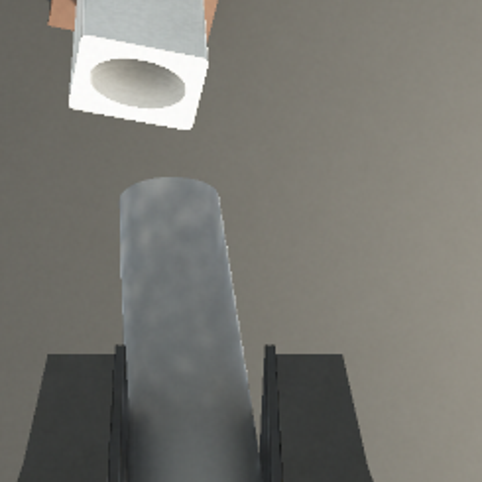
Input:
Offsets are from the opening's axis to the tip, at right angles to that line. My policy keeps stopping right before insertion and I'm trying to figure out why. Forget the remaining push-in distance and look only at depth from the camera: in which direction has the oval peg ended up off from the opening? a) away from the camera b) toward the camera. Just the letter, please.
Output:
a

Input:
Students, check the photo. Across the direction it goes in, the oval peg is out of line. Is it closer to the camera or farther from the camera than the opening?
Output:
Farther

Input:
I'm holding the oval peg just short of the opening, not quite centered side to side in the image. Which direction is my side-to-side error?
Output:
Rightward.

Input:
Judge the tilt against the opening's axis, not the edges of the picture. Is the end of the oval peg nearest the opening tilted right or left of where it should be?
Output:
left

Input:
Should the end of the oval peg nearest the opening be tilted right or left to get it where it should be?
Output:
right

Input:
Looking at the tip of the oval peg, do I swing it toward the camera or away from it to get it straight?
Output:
Toward

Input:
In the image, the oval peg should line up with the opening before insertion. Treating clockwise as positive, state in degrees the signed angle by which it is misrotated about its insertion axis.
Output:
-13°
